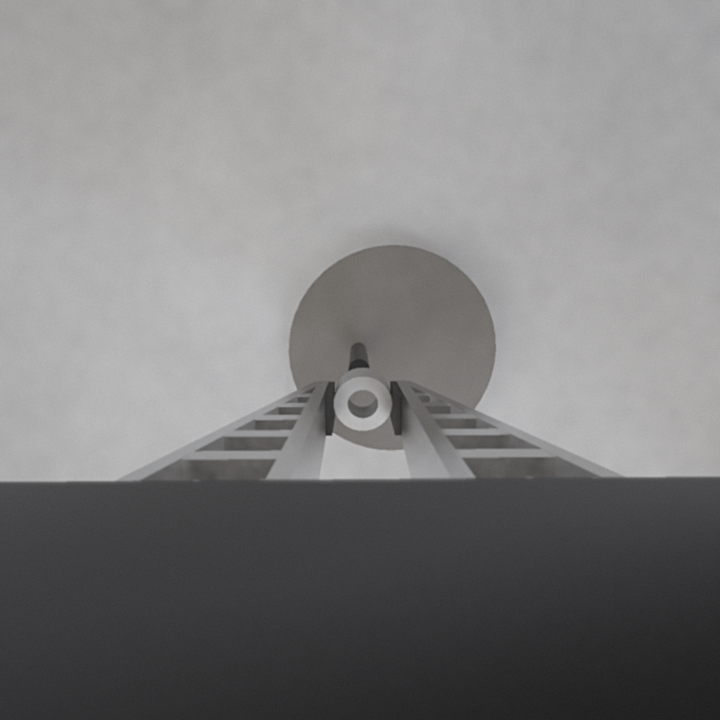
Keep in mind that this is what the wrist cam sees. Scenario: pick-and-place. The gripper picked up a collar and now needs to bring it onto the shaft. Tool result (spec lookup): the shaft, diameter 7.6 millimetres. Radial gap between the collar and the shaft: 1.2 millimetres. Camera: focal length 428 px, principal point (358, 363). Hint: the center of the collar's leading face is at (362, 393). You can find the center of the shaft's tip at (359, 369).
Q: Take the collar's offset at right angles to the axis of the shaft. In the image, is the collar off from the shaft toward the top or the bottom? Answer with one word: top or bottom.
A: bottom
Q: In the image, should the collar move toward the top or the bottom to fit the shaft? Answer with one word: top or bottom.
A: top
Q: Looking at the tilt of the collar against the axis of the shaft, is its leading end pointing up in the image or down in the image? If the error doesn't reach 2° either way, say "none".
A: Up
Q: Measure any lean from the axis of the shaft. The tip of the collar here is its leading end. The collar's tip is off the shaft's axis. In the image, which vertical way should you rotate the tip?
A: Down
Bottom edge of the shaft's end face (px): (359, 379)
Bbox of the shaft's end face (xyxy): [348, 358, 369, 379]
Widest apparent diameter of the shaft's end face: 21 px
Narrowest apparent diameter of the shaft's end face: 21 px
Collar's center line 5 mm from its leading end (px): (362, 398)
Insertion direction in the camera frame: [0.00, -0.17, 0.99]
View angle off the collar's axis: 21°
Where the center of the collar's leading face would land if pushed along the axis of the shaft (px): (362, 389)
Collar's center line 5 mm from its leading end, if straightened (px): (362, 396)
